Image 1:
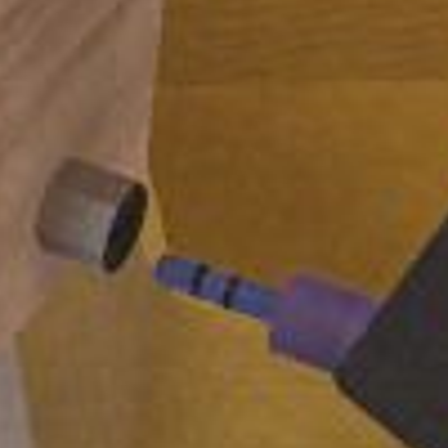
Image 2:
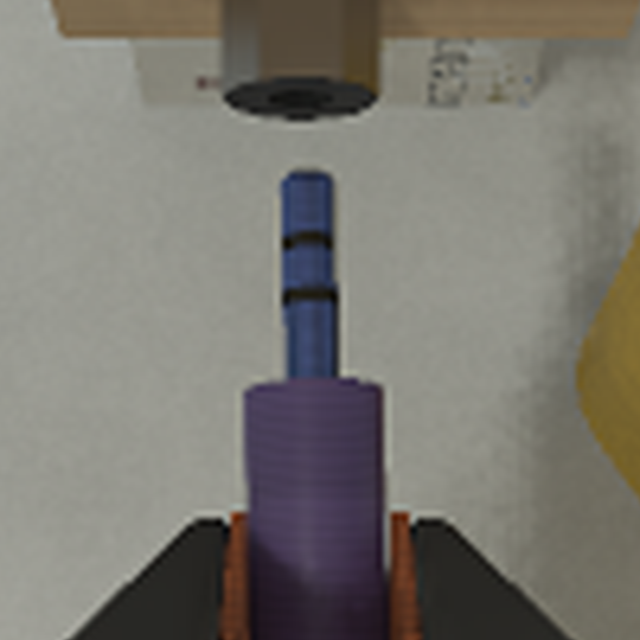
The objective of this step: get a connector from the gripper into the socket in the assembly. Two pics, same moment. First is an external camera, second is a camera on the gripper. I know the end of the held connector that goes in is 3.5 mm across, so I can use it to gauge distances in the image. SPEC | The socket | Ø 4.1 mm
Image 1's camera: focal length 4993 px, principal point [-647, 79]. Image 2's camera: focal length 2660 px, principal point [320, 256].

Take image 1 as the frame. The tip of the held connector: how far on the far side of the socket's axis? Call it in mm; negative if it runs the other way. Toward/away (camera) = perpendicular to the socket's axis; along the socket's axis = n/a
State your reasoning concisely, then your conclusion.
Image 1: tip at [159, 266], socket at [125, 228]
Image 2: tip at [306, 173], socket at [300, 98]
Let g be the gap along the axis, d the offset away from image 1's camera, and s the offset downward in image 1
s ≈ 2.4 mm
In image 1 it looks 4.5 mm out along the axis: 0.95 g + 0.31 d = 4.5
In image 2 it looks 0.4 mm across the axis (right is positive): 0.76 d - 0.65 s = 0.4
Solving: g = 3.9 mm, d = 2.6 mm
Answer: 2.6
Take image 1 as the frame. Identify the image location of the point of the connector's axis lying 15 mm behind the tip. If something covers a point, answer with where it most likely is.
[296, 315]
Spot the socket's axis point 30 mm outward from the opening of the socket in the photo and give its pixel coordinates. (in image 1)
[398, 331]
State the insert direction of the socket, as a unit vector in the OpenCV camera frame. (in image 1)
[-0.83, -0.33, 0.45]
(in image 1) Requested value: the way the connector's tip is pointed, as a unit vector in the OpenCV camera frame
[-0.85, -0.31, 0.43]
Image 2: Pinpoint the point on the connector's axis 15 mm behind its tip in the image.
[313, 405]
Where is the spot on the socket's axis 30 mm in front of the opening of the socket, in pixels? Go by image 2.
[300, 577]
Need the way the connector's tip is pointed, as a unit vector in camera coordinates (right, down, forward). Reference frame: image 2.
[-0.03, -0.97, 0.22]
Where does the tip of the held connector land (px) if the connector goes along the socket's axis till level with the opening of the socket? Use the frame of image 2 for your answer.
[306, 114]
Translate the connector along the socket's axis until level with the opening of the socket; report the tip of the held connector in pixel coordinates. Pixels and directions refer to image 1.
[124, 253]
